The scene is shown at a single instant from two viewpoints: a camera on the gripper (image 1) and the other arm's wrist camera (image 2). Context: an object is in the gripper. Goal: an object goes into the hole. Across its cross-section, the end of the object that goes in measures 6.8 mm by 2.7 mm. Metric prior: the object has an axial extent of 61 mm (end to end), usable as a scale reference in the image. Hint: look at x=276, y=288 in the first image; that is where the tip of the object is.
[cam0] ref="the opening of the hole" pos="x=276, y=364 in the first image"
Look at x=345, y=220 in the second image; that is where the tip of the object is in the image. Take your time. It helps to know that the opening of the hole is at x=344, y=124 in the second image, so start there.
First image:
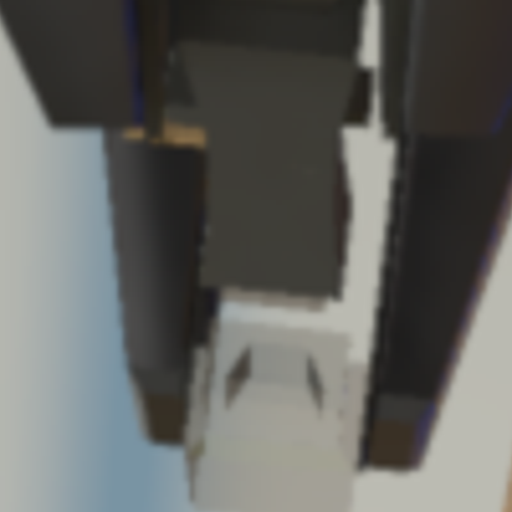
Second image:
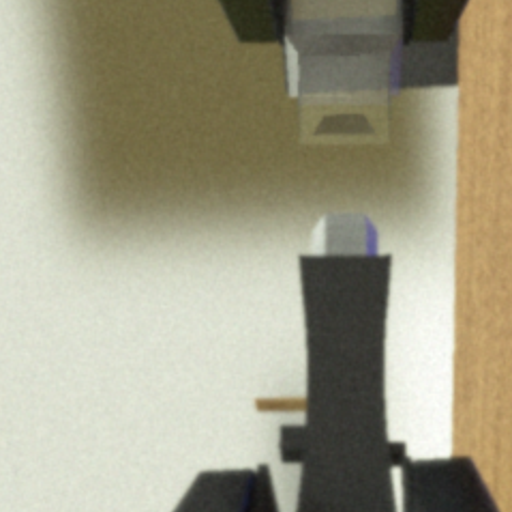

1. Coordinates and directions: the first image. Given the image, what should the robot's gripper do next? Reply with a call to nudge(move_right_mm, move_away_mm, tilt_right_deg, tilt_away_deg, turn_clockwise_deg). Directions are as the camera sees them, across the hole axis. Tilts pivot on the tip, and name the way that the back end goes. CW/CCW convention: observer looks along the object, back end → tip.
nudge(0.0, 0.0, 0, 0, 0)
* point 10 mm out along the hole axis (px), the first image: x=276, y=308
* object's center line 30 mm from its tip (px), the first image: x=276, y=46
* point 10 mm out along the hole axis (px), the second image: x=344, y=195
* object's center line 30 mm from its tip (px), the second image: x=346, y=498
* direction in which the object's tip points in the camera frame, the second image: [0.00, -0.87, 0.48]
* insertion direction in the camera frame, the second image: [0.00, -0.87, 0.49]
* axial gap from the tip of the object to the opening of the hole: 13 mm
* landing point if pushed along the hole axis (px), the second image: x=344, y=124
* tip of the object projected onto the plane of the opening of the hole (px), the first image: x=276, y=364
